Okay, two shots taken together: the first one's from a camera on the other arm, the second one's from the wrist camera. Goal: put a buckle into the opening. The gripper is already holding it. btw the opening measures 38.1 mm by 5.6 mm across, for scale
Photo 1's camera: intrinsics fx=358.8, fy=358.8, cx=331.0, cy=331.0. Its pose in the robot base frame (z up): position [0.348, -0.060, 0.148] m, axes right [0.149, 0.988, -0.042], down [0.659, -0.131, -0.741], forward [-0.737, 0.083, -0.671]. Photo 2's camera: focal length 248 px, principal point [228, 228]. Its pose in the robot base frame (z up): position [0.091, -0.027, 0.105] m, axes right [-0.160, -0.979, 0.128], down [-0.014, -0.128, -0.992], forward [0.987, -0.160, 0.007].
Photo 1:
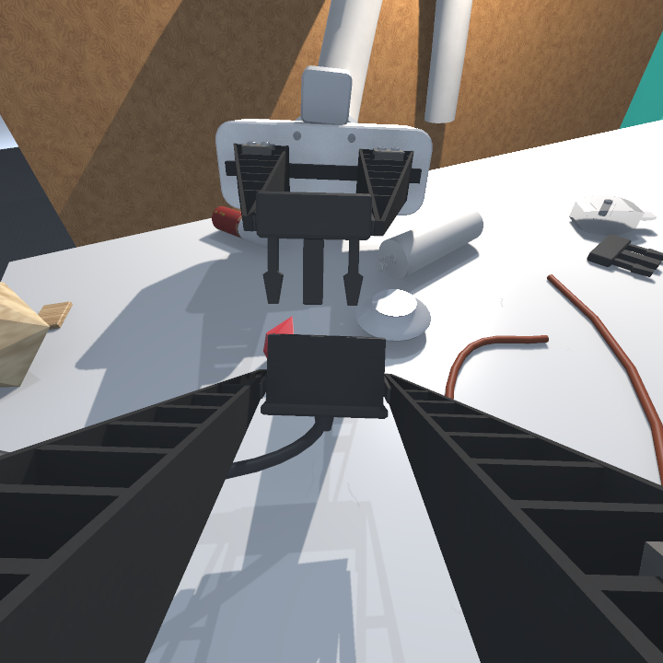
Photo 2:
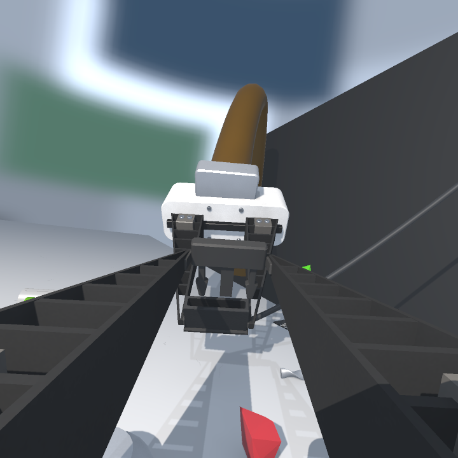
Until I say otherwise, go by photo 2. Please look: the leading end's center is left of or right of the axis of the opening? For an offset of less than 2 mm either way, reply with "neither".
Right

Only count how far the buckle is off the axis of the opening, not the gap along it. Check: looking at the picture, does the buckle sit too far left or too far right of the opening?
Too far right
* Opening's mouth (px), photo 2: [216, 303]
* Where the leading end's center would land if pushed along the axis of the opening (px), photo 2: [225, 304]
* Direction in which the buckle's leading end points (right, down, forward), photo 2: [-0.06, 0.85, 0.53]
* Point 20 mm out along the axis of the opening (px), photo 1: [329, 281]
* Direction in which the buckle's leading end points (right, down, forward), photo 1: [-0.02, 0.98, 0.18]
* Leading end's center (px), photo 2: [225, 294]
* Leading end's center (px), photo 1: [312, 304]
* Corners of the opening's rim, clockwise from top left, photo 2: [188, 298], [245, 301], [245, 308], [186, 305]
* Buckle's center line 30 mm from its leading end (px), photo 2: [228, 256]

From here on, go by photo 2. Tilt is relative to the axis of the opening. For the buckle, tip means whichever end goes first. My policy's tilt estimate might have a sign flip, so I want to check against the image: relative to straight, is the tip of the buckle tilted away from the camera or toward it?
The tip is tilted toward the camera.

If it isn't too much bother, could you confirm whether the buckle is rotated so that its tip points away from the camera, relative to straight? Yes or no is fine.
No
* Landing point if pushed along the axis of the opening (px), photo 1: [311, 335]
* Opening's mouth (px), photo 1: [327, 335]
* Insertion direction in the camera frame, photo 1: [-0.04, 1.00, 0.01]
